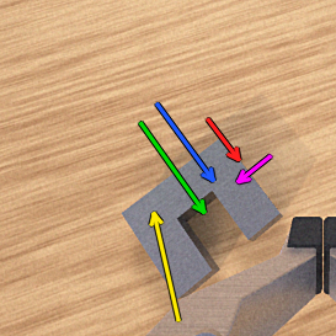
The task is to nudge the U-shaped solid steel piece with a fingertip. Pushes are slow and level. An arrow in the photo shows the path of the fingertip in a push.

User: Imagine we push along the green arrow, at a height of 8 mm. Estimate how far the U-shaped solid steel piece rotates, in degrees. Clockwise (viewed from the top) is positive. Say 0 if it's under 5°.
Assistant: 0
